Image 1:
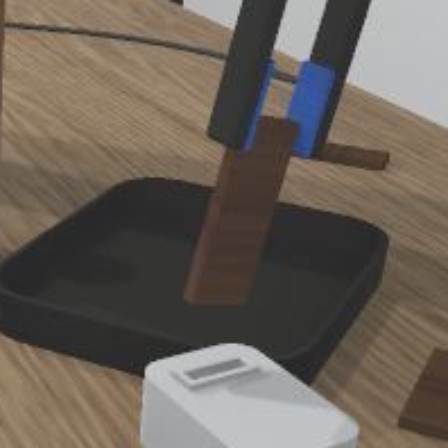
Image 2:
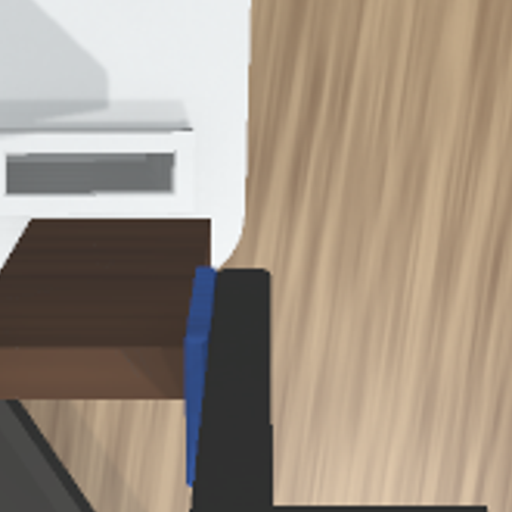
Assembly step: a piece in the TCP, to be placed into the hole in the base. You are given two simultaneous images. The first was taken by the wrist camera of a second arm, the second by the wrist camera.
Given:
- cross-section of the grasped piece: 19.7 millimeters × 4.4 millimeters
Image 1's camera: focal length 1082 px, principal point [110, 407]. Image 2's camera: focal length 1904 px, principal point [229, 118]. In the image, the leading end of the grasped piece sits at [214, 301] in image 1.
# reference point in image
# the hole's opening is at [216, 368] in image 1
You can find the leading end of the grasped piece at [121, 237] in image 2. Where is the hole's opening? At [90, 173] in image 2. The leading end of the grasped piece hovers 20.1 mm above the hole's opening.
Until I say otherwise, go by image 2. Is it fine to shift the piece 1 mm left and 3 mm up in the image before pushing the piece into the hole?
No. Swing the piece's back end 13 degrees right, pivoting on its tip. Then make that move, and push it straight in.
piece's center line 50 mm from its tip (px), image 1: [266, 127]
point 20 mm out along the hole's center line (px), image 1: [223, 306]
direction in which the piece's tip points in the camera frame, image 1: [-0.24, 0.88, 0.41]
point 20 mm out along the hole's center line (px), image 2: [113, 207]
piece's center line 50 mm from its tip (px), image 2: [76, 365]
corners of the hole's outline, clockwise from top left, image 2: [6, 154], [173, 152], [172, 192], [6, 194]
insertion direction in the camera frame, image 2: [-0.20, -0.16, 0.97]
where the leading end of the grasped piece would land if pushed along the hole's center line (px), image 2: [97, 201]
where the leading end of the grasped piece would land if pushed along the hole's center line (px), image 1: [207, 363]

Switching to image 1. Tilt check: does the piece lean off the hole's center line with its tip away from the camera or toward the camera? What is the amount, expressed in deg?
toward, 8 degrees

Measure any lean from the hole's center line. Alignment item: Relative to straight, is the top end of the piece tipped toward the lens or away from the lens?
The top end is tipped 8° away from the lens.

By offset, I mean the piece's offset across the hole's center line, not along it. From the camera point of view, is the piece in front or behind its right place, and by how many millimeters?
Behind, 2 mm
